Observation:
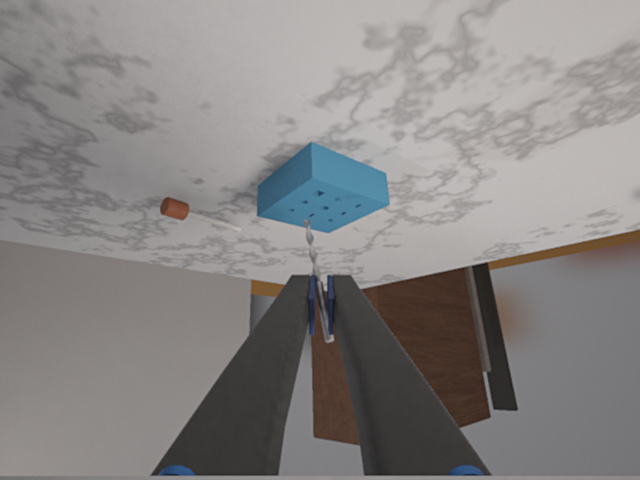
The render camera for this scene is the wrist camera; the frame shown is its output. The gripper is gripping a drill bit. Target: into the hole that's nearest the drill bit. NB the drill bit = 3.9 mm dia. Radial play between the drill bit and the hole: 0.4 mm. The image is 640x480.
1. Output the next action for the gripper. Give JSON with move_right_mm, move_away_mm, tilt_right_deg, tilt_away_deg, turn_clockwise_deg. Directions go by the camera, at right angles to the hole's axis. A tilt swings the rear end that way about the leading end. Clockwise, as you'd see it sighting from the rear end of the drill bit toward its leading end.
{"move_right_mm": -1.2, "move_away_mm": 3.5, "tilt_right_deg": -8, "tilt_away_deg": 8, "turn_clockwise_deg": 0}
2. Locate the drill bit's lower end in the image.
(306, 220)
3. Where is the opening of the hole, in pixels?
(303, 202)
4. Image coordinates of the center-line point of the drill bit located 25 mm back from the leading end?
(315, 264)
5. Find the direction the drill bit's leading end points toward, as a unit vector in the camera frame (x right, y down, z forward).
[-0.18, -0.87, 0.46]
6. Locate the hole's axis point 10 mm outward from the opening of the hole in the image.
(304, 219)
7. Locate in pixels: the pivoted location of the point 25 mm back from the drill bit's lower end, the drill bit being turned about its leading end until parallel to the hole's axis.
(307, 267)
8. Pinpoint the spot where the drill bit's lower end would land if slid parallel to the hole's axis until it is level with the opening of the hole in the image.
(306, 199)
